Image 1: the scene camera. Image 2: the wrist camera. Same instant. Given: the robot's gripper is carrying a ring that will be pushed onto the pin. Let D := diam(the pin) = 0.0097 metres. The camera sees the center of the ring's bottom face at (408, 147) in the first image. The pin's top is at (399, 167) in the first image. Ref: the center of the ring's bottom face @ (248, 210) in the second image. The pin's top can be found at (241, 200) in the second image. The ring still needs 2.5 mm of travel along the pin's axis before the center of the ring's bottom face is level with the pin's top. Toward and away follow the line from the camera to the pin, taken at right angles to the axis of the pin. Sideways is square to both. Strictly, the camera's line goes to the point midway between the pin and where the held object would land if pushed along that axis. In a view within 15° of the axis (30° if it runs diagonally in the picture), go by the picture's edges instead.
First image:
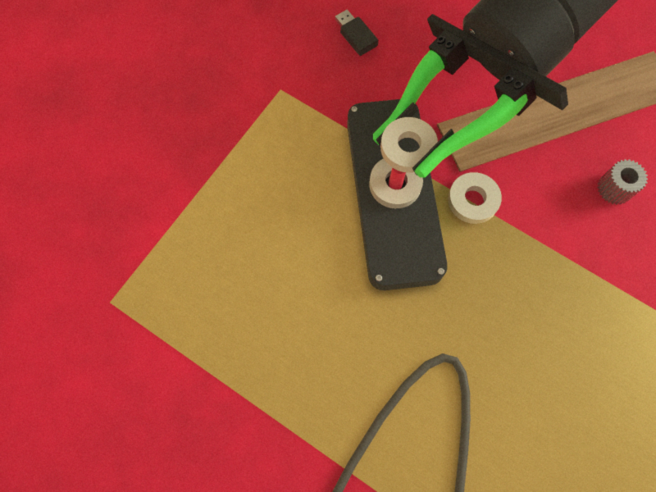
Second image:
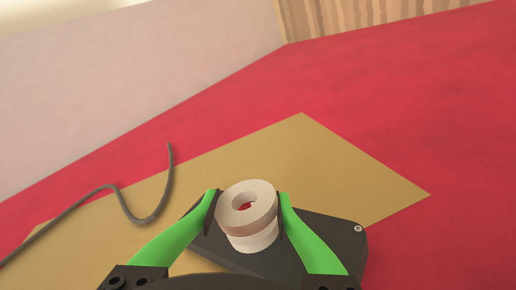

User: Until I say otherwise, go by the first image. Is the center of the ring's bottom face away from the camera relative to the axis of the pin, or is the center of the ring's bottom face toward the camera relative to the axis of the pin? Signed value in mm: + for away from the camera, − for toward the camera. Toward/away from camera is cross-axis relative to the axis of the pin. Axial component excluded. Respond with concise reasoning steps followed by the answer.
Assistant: The first image: lower end at (408, 147), pin at (399, 167)
The second image: lower end at (248, 210), pin at (241, 200)
Let g be the gap along the axis, d the offset away from the first image's camera, and s the offset to the right in the first image
s ≈ 1.9 mm
In the first image it looks 13.8 mm out along the axis: 0.45 g + 0.89 d = 13.8
In the second image it looks -7.1 mm out along the axis: 0.78 g - 0.61 d - 0.15 s = -7.1
Solving: g = 2.4 mm, d = 14.3 mm
So: 14.3
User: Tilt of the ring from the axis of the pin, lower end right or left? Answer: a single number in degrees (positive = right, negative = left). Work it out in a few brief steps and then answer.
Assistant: Lower end at (408, 147)
10 mm back along its center line: (409, 140)
If it were straight, that would be at (410, 140)
The difference has a component of 0.2 px left
At about 1.53 px/mm, that's 0.2 / 1.53 = 0.1 mm
Its upper end leans asin(0.1 / 10) = 1° that way, so its lower end points right
So: 1
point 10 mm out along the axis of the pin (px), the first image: (401, 160)
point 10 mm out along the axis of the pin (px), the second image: (235, 189)
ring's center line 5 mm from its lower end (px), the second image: (246, 204)
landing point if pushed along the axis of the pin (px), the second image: (250, 213)
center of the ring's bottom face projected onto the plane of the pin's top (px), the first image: (407, 149)
